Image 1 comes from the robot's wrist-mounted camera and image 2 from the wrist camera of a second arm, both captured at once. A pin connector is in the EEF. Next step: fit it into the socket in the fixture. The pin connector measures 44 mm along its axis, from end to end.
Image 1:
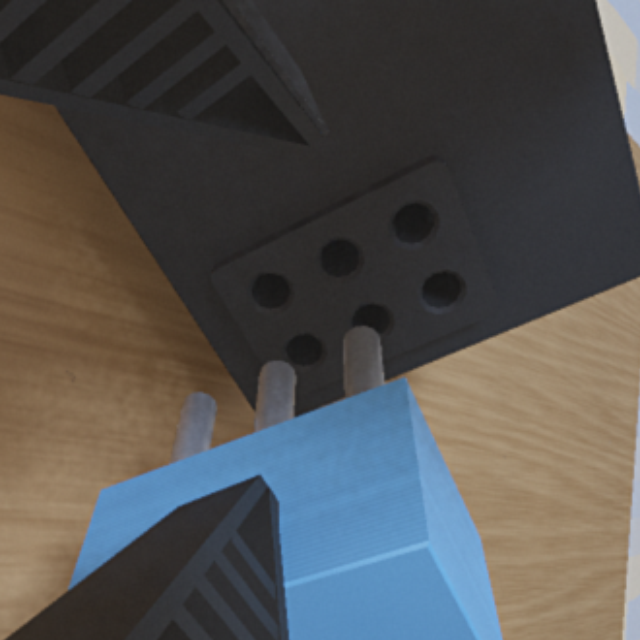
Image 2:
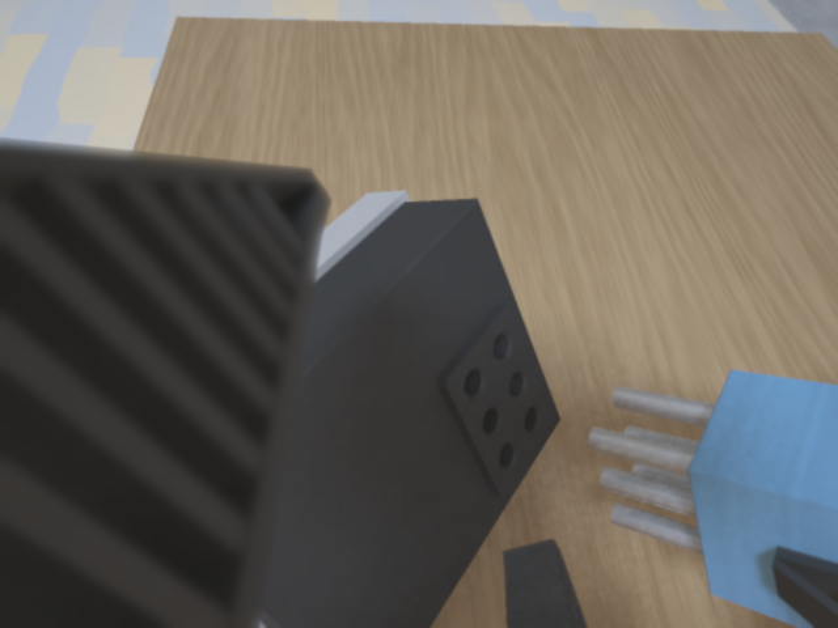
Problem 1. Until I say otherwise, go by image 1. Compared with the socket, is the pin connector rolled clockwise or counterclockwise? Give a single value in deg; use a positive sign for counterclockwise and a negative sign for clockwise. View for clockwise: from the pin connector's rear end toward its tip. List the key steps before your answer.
Across its tip, its midline runs from [211, 441] to [390, 373]
Matched to the socket, that would run from [212, 442] to [390, 371]
So it's rolled about 1° clockwise
Answer: -1
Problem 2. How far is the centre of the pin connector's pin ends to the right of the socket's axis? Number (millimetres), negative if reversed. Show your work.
Tip at [297, 408], socket at [355, 292]
Gap along the axis ≈ 24.3 mm
Pushed straight in, it lands at [299, 323]
Its miss has a component of 57.9 px left
Scale that way ≈ 6.29 px/mm
Offset = 57.9 / 6.29 = 9.2 mm
Answer: -9.2
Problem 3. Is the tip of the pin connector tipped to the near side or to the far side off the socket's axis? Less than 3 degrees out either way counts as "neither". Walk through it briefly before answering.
Tip at [297, 408]
30 mm back along its center line: [290, 574]
If it were straight, that would be at [293, 569]
The difference has a component of 5.0 px to the far side
At about 6.49 px/mm, that's 5.0 / 6.49 = 0.8 mm
Its rear end leans asin(0.8 / 30) = 2° that way, so its tip points to the near side
Answer: neither
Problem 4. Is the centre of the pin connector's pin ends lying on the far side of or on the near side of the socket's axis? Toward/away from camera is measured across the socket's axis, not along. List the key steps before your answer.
Image 1: tip at [297, 408], socket at [355, 292]
Image 2: tip at [616, 456], socket at [505, 402]
Let g be the gap along the axis, d the offset away from image 1's camera, and s the offset to the right in image 1
s ≈ -9.2 mm
In image 1 it looks 14.4 mm out along the axis: 0.44 g + 0.89 d + 0.08 s = 14.4
In image 2 it looks 25.1 mm out along the axis: 0.83 g + 0.48 d - 0.27 s = 25.1
Solving: g = 24.4 mm, d = 5.0 mm
Answer: Far side
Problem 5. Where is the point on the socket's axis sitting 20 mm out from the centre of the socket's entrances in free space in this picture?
[362, 358]
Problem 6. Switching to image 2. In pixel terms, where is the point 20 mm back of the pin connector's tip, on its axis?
[716, 483]
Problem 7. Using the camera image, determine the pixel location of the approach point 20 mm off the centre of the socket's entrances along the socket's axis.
[584, 421]
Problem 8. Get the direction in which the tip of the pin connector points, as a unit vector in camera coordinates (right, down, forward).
[-0.75, -0.10, 0.66]
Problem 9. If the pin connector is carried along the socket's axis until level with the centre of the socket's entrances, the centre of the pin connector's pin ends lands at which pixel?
[520, 430]
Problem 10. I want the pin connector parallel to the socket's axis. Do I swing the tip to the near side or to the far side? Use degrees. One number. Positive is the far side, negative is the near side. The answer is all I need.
2
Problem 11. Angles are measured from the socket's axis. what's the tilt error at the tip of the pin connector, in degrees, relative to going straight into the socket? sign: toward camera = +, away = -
+2°
